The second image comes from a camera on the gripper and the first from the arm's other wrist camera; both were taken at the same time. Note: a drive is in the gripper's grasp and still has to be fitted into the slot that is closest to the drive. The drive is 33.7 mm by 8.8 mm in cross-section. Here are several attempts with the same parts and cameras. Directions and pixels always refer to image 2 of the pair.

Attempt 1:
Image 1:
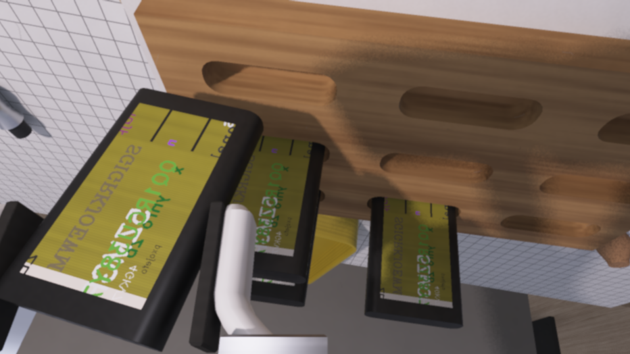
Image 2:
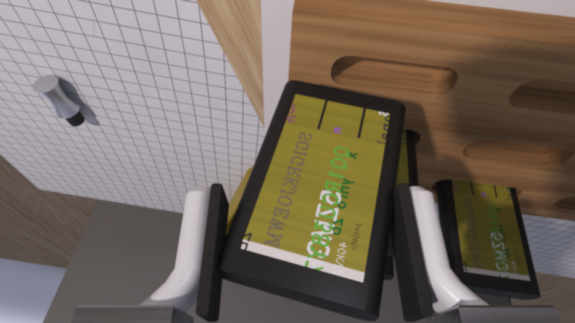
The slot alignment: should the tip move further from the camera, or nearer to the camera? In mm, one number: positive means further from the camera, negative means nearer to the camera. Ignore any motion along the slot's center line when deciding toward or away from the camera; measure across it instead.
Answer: 5.4

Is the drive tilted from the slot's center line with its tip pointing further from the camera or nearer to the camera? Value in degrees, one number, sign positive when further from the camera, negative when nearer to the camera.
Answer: 2

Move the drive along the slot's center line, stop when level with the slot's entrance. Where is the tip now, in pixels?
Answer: [345, 66]

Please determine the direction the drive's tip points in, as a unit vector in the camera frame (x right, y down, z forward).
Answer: [0.27, -0.82, 0.51]

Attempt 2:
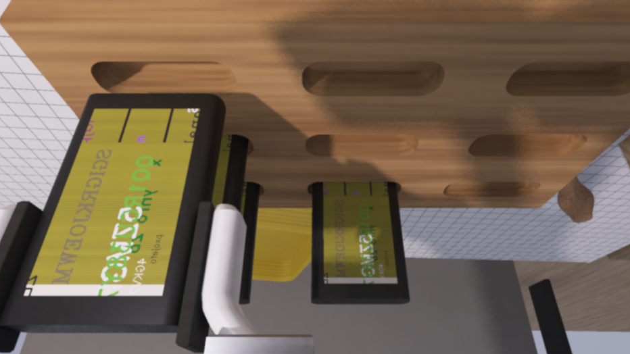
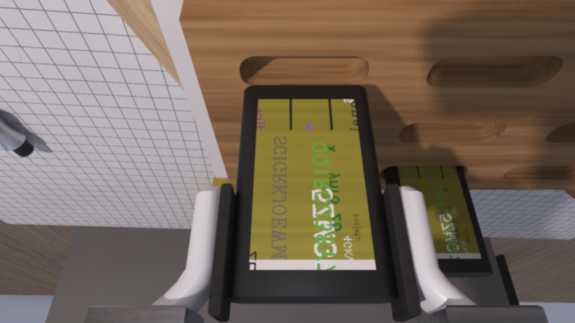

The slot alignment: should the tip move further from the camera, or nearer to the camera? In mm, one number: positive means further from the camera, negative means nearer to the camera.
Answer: 0.0

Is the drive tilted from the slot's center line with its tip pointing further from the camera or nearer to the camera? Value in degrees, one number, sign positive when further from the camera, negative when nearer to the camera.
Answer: 0

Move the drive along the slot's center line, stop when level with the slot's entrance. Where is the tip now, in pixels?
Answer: [304, 72]

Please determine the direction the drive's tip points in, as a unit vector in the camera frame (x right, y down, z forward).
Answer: [0.00, -0.86, 0.50]
